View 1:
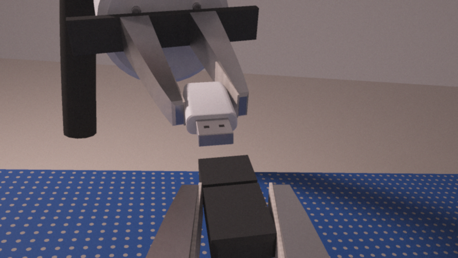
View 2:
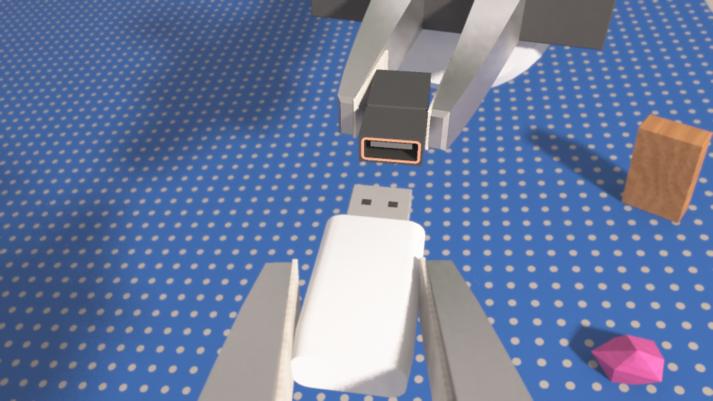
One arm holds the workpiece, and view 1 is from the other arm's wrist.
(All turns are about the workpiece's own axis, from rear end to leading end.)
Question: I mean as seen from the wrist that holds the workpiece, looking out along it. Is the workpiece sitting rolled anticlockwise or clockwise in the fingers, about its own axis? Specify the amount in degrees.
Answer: 0°
